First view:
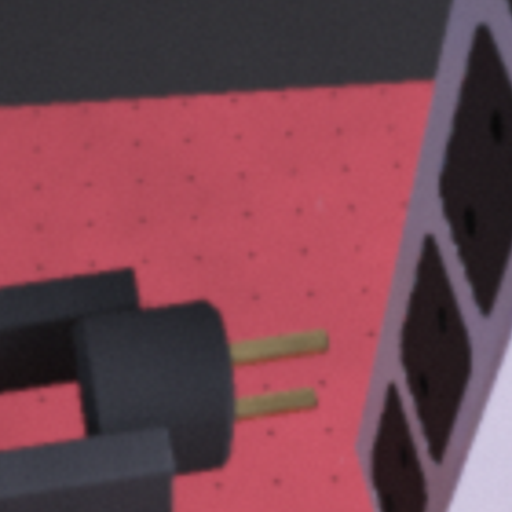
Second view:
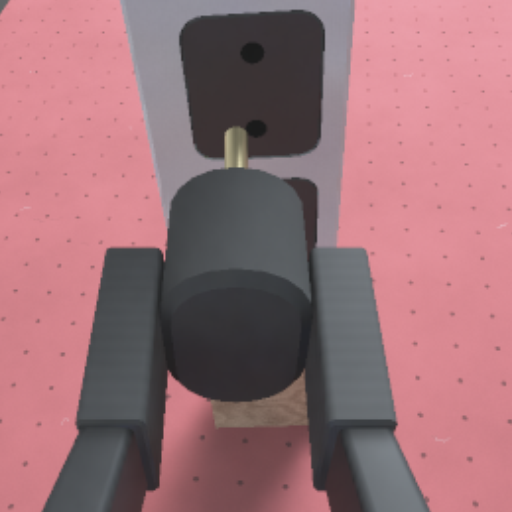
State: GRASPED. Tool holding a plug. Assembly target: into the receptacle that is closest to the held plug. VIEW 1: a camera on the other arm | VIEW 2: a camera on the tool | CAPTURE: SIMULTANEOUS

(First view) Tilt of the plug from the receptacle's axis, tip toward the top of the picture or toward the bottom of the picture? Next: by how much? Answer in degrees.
0°
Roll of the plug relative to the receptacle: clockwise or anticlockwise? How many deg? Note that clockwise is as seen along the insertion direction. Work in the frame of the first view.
4° clockwise
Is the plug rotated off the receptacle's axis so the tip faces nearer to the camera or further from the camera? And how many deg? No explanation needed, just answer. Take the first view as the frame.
0°
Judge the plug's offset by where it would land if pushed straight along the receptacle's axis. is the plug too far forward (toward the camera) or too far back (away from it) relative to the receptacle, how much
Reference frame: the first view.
too far back, 7.5 mm
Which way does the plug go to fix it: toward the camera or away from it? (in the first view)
Toward the camera, 7.5 mm.
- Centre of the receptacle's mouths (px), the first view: [432, 353]
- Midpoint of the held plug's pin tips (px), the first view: [320, 370]
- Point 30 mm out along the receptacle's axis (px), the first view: [263, 379]
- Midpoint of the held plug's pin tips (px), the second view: [236, 172]
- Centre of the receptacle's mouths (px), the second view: [254, 92]
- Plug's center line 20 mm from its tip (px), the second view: [236, 244]
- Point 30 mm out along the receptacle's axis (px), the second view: [257, 187]
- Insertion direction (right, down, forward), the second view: [0.00, -0.75, 0.66]
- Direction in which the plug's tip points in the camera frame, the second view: [0.00, -0.75, 0.66]
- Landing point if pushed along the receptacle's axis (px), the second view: [236, 117]
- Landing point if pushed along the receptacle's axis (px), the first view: [420, 355]
